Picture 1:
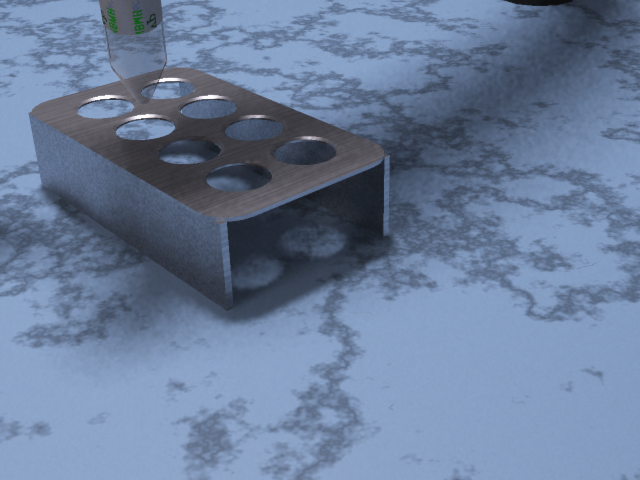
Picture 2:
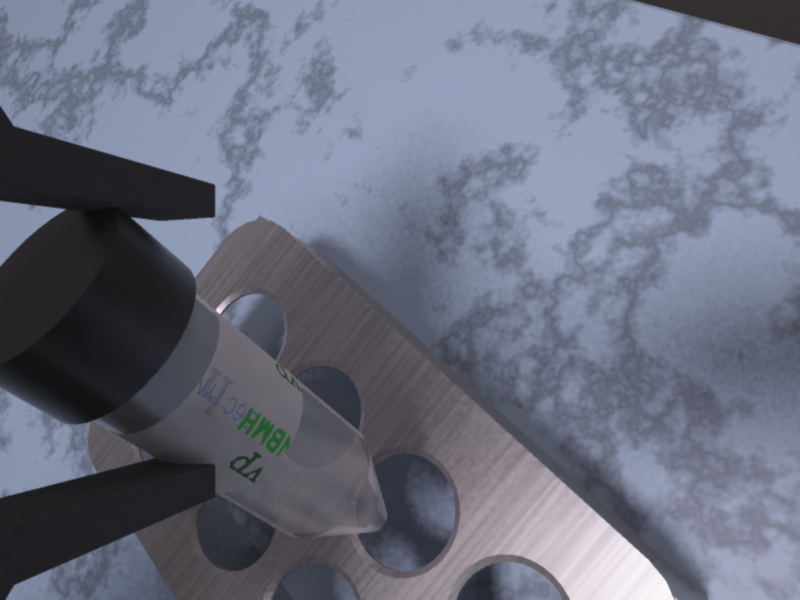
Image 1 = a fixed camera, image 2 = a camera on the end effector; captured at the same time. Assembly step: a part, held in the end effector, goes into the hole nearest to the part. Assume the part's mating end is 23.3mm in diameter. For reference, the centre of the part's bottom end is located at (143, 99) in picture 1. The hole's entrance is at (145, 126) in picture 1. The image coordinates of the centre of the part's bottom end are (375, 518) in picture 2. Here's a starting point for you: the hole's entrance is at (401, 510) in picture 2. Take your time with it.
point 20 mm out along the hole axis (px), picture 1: (139, 82)
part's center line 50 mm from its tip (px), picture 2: (217, 406)
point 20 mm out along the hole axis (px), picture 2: (356, 507)
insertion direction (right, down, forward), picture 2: [0.44, 0.28, 0.85]
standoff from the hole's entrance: 12 mm
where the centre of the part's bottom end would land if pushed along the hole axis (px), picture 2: (400, 519)
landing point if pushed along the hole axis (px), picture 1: (147, 125)
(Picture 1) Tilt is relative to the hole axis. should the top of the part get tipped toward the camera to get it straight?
no
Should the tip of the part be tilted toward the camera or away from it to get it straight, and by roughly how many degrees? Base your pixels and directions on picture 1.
Toward the camera, 20°
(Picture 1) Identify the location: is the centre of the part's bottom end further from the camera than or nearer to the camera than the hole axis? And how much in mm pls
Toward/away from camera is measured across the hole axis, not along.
further, 2 mm
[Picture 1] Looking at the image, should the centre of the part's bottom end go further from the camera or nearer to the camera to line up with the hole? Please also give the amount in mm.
nearer, 2 mm
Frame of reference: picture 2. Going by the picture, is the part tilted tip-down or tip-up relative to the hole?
tip-down
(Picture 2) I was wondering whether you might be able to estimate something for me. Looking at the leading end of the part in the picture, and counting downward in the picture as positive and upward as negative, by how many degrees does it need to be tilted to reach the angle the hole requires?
-19°
